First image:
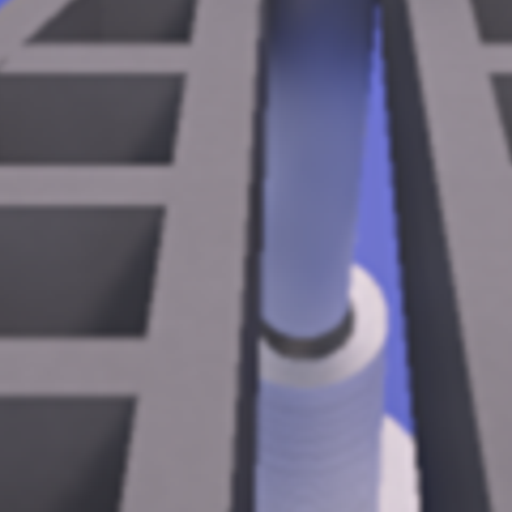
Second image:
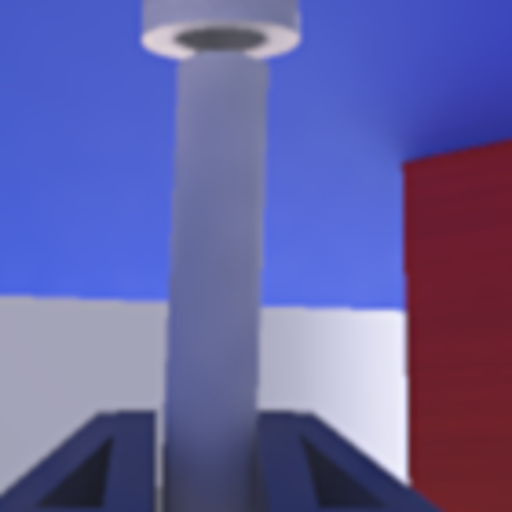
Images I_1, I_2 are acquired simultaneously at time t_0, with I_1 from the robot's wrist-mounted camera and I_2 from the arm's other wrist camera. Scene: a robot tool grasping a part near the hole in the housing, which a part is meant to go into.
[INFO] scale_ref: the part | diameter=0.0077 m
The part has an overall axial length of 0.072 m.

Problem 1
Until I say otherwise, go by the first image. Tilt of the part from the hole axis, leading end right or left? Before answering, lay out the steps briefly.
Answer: Leading end at (302, 294)
30 mm back along its center line: (319, 53)
If it were straight, that would be at (302, 26)
The difference has a component of 16.9 px right
At about 13.86 px/mm, that's 16.9 / 13.86 = 1.2 mm
Its back end leans asin(1.2 / 30) = 2° that way, so its leading end points left
Final answer: Left
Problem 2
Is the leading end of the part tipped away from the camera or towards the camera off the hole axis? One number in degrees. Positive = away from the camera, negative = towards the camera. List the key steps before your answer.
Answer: Leading end at (302, 294)
30 mm back along its center line: (319, 53)
If it were straight, that would be at (302, 26)
The difference has a component of 25.5 px towards the camera
At about 9.98 px/mm, that's 25.5 / 9.98 = 2.6 mm
Its back end leans asin(2.6 / 30) = 5° that way, so its leading end points away from the camera
Final answer: 5
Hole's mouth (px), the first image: (305, 316)
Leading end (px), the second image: (223, 66)
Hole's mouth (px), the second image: (220, 41)
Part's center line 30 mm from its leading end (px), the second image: (210, 416)
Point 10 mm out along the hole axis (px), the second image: (220, 156)
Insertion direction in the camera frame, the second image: [0.00, -0.99, 0.13]
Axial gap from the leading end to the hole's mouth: 2.1 mm
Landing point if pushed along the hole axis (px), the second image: (223, 42)
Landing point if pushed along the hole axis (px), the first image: (302, 311)
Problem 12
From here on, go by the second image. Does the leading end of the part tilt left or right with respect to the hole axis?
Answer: Right
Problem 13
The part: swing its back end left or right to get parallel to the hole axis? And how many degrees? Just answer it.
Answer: Right, 2°
